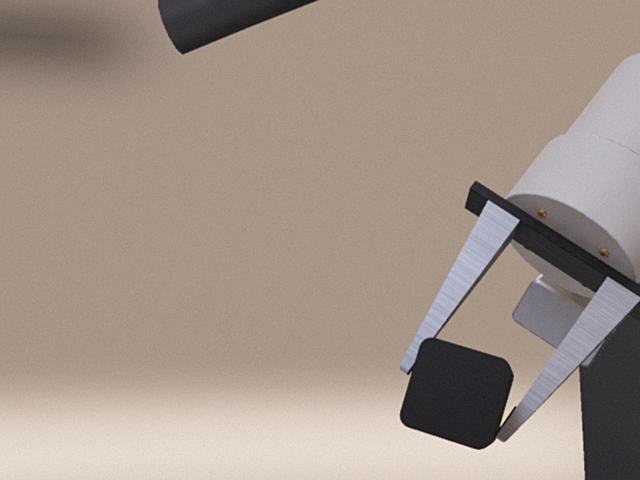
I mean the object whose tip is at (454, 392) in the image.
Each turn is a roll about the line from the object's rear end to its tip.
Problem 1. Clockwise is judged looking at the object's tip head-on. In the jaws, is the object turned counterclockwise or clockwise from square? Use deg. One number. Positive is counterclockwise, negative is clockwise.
18

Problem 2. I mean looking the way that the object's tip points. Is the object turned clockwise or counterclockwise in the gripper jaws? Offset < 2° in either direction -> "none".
clockwise
